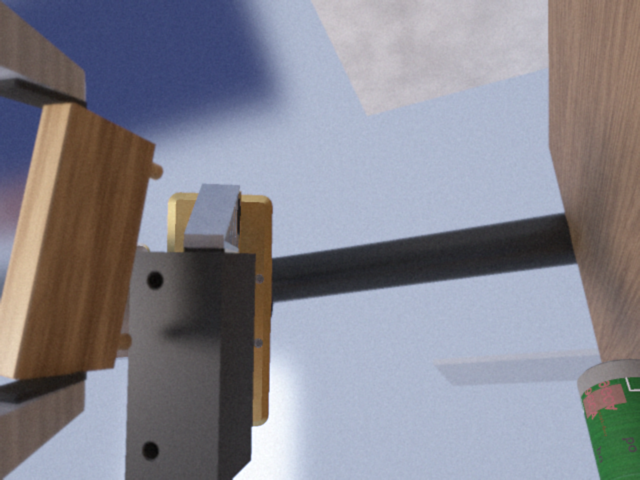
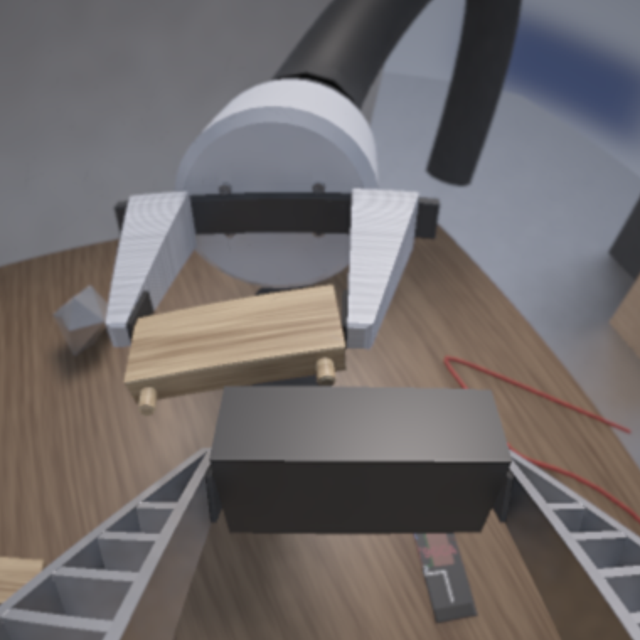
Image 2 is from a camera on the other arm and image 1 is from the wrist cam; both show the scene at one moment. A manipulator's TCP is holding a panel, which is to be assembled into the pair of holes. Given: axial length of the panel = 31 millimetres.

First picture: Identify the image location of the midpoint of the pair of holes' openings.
(152, 365)

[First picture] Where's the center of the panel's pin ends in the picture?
(143, 255)

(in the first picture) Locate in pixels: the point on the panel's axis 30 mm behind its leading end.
(33, 235)

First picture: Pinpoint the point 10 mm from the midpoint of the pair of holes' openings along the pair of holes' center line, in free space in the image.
(127, 374)

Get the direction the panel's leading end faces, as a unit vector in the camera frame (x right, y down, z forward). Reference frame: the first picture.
[0.37, 0.16, 0.91]

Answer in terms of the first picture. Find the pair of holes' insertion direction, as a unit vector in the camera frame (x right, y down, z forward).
[0.27, 0.04, 0.96]

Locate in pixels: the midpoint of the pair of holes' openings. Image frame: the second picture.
(356, 411)

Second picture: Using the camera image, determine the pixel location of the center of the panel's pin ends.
(234, 397)

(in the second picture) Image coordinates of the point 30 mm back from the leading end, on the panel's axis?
(235, 313)

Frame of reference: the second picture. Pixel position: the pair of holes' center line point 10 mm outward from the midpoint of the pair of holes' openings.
(354, 382)

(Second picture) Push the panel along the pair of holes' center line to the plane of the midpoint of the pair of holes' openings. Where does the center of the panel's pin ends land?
(232, 405)

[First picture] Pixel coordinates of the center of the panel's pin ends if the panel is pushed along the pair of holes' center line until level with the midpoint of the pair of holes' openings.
(150, 255)

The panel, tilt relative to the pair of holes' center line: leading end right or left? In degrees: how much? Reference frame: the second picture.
Right, 7.5°

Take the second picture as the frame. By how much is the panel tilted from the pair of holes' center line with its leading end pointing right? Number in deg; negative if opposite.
7.5

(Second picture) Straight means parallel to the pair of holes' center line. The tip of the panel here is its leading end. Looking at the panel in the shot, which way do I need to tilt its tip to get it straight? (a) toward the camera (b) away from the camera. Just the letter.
a

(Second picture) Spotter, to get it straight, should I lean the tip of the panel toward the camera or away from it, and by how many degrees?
Toward the camera, 5.6°

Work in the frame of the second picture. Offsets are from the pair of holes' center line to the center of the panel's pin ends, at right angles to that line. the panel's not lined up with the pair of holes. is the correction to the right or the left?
to the right

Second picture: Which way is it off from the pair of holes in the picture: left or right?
Left

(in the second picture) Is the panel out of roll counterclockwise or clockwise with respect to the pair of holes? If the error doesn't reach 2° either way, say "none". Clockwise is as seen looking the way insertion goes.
Clockwise

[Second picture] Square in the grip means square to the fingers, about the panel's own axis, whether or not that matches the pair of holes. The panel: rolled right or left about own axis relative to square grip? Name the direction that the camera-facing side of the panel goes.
Left
